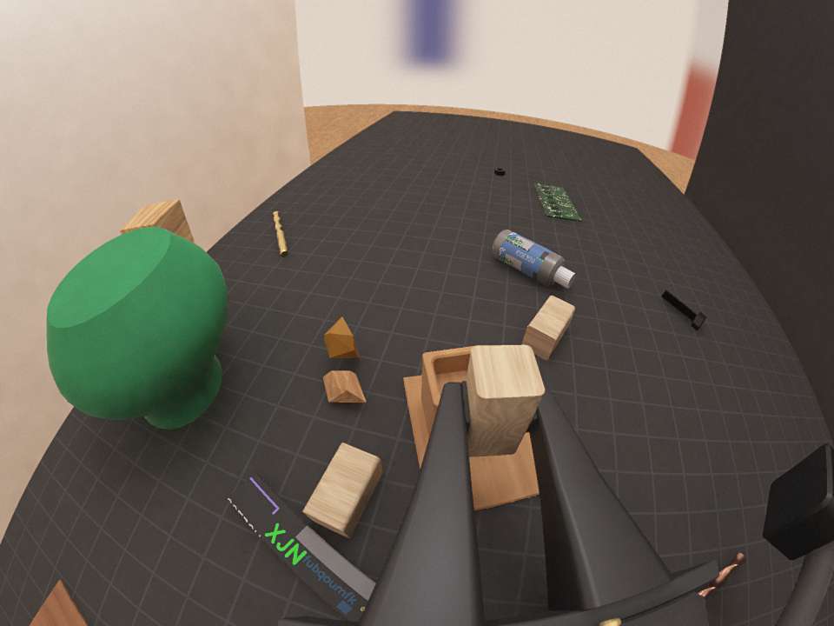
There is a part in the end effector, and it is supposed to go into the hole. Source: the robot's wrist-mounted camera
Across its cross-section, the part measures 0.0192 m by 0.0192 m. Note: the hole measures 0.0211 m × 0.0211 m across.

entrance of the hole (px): (460, 373)
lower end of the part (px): (487, 432)
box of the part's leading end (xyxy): [459, 409, 517, 457]
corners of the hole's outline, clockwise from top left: (431, 357), (477, 351), (490, 389), (441, 397)
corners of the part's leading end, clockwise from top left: (459, 411), (508, 409), (517, 454), (463, 457)
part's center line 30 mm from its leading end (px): (503, 382)
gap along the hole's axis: 7 mm
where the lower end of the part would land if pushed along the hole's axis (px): (484, 440)
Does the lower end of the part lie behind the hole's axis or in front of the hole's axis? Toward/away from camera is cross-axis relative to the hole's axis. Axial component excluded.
in front
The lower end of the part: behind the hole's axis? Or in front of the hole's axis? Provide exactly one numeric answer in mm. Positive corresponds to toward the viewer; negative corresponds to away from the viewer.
+29
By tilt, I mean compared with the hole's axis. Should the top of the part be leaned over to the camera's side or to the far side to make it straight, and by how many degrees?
To the camera's side, 3 degrees.
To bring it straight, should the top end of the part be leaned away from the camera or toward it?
Lean it 3 degrees toward the camera.
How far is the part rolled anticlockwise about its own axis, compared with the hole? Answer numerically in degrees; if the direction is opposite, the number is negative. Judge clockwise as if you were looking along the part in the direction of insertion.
-9
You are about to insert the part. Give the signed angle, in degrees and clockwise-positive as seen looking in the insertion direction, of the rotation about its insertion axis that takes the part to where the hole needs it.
-9°
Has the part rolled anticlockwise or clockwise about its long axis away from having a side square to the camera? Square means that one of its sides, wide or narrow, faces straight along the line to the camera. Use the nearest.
anticlockwise
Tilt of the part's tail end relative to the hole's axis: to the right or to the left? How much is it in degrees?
left, 1°
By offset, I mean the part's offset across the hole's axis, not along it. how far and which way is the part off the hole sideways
16 mm right
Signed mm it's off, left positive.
-16 mm
